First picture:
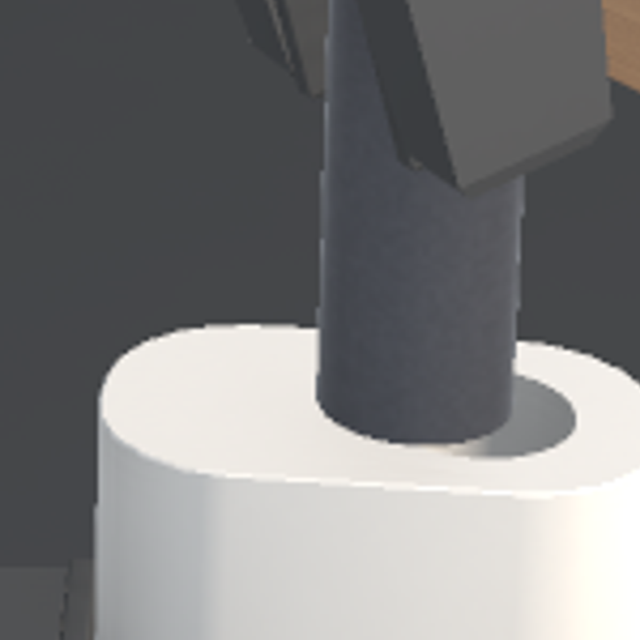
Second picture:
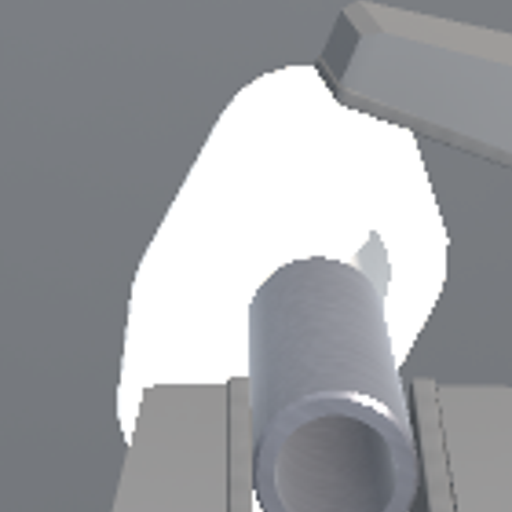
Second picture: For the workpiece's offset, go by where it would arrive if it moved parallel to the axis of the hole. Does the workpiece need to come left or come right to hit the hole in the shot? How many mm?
Right, 0.8 mm
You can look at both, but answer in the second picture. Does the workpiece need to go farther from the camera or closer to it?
Closer to the camera, by 3.7 mm.
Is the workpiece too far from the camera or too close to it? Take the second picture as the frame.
Too far from the camera, by 3.7 mm.
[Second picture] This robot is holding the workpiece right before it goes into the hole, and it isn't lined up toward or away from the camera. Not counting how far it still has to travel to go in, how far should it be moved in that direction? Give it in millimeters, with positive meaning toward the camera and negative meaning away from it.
+3.7 mm
